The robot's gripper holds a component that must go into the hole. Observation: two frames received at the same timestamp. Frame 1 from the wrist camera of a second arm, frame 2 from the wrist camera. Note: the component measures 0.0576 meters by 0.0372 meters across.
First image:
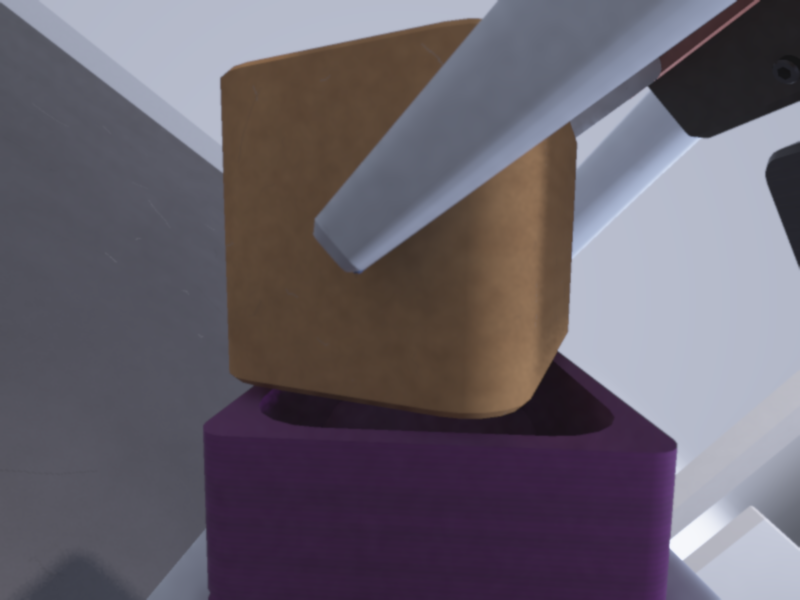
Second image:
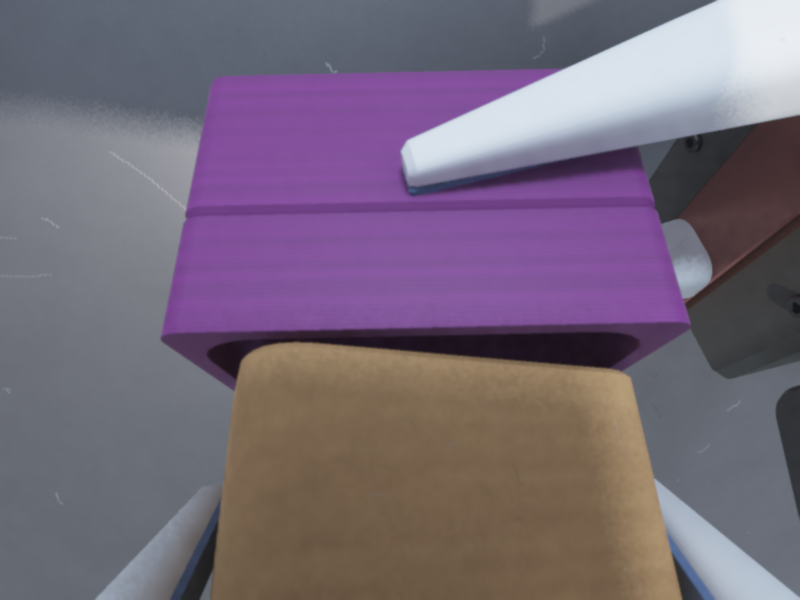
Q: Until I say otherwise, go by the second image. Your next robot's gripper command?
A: Roll the component 21.0° counterclockwise, as seen from its tail end. Then slide it straight in.

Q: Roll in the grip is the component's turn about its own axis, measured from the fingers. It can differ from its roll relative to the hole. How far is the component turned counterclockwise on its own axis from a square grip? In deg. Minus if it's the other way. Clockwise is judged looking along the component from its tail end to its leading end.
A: -21.0
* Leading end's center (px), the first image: [432, 348]
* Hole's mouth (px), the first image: [431, 360]
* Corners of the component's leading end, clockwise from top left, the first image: [211, 378], [403, 318], [566, 330], [508, 427]
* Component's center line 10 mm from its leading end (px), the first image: [433, 286]
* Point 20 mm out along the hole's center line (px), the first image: [434, 234]
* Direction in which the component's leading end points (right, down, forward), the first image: [-0.01, 0.99, 0.11]
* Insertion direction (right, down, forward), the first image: [-0.01, 0.99, 0.10]
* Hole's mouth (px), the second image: [420, 376]
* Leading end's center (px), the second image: [424, 388]
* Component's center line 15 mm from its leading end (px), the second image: [429, 488]
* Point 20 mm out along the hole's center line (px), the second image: [425, 510]
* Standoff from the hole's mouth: 2.0 mm
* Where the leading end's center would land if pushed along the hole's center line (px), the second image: [424, 376]
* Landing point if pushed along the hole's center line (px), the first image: [432, 361]
